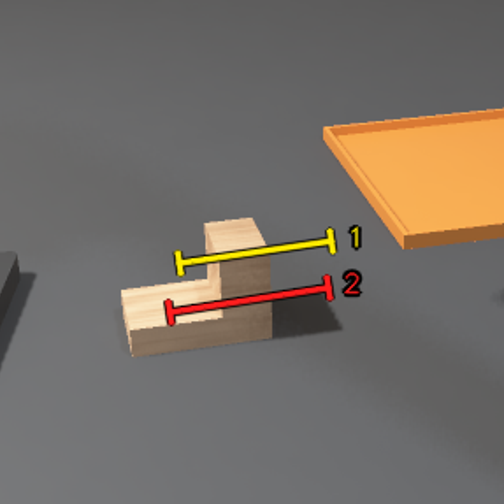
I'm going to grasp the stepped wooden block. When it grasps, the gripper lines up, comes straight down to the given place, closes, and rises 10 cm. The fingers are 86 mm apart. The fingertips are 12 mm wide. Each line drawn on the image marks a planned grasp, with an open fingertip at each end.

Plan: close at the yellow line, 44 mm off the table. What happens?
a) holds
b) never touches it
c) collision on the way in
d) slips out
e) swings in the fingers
a
